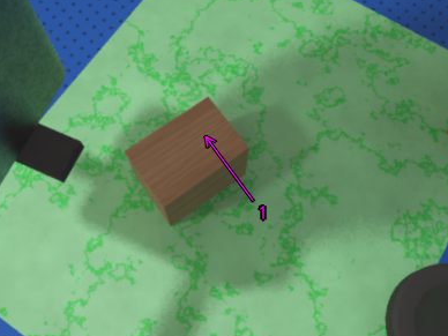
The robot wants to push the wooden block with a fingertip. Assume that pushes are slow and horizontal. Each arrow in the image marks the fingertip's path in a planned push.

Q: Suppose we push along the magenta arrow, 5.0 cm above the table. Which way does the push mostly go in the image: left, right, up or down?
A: up

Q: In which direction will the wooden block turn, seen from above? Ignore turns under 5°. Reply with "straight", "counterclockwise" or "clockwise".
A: counterclockwise
